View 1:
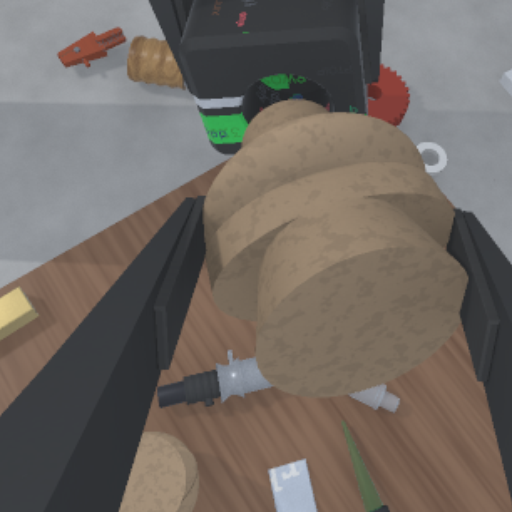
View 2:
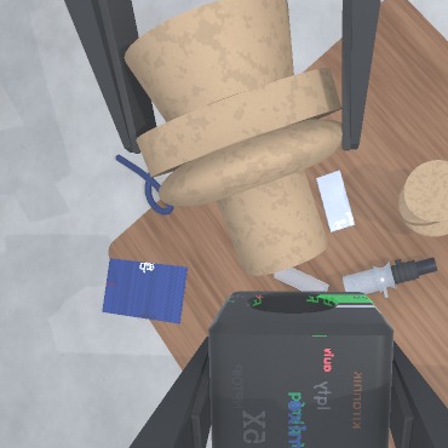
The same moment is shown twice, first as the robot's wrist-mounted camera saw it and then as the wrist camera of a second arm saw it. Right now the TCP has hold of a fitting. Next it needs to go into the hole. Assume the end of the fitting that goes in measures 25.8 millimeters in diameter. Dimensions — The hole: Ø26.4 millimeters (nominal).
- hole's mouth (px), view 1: (287, 112)
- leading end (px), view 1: (289, 137)
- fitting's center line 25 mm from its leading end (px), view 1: (314, 200)
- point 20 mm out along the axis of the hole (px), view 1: (282, 164)
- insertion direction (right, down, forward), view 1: [0.01, -0.71, 0.71]
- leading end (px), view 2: (286, 259)
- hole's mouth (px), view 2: (292, 301)
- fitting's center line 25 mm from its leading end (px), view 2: (257, 175)
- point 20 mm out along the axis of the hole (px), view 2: (292, 235)
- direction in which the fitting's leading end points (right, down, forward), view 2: [0.33, 0.91, 0.25]
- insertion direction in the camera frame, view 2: [0.00, 0.98, 0.18]
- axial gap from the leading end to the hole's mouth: 13 mm
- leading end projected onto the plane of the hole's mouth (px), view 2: (286, 304)
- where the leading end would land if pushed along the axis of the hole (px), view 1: (292, 104)
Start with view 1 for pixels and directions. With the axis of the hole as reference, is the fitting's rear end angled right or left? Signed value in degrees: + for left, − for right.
-17.4
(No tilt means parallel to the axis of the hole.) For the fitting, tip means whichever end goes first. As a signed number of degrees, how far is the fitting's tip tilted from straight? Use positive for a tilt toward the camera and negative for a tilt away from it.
-9.4°
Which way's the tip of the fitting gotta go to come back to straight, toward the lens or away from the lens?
Toward
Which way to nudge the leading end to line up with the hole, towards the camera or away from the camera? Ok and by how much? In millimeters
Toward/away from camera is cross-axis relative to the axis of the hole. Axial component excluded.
3 mm away
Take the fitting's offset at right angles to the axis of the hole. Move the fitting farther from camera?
Yes
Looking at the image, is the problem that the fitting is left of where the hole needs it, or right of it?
It's right of it.
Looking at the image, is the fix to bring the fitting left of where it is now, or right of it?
The fix is to bring it left.
